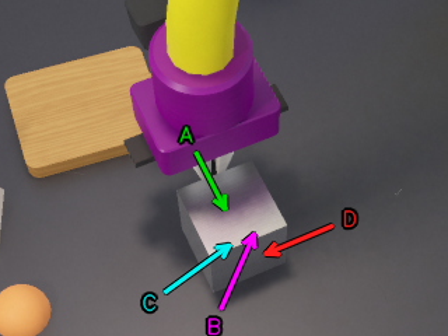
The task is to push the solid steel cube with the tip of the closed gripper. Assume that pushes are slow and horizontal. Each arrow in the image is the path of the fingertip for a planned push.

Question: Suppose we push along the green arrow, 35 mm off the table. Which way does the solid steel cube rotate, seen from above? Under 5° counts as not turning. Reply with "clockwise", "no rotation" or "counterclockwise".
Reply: no rotation
